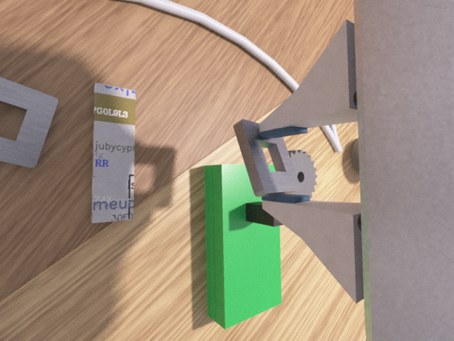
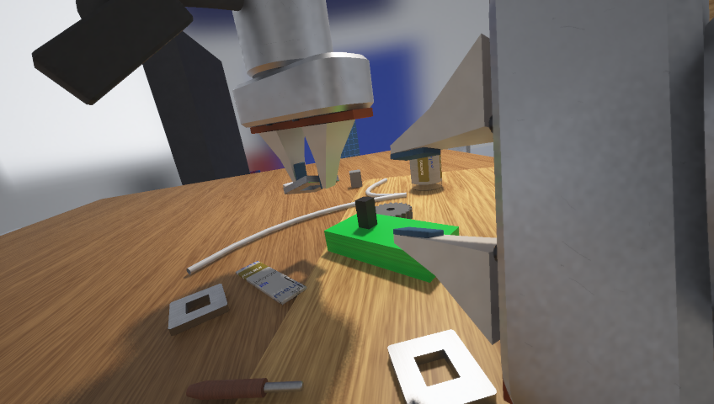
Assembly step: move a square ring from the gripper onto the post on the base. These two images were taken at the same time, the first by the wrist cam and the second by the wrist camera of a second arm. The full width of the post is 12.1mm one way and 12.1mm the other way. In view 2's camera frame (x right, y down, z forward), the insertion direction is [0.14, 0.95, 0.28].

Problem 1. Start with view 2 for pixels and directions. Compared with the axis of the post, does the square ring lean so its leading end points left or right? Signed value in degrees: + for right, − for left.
+4
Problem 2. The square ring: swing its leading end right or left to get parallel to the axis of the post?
Left
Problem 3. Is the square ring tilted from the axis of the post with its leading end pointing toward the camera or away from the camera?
Toward
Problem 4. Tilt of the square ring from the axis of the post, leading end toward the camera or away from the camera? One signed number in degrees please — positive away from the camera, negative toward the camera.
-24
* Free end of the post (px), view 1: [280, 215]
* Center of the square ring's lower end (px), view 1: [264, 161]
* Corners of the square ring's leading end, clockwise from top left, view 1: [231, 124], [271, 133], [292, 193], [254, 197]
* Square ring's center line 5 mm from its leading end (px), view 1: [272, 157]
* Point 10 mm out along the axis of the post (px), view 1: [293, 217]
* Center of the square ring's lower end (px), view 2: [312, 187]
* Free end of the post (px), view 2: [364, 198]
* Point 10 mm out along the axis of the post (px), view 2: [362, 187]
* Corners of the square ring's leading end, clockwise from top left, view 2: [283, 194], [307, 182], [340, 180], [316, 192]
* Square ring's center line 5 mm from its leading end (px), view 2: [310, 182]
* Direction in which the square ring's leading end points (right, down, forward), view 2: [0.25, 0.96, -0.12]
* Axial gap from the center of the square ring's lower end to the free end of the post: 16 mm
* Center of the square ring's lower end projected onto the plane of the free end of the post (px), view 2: [315, 205]
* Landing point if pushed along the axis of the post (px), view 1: [242, 162]
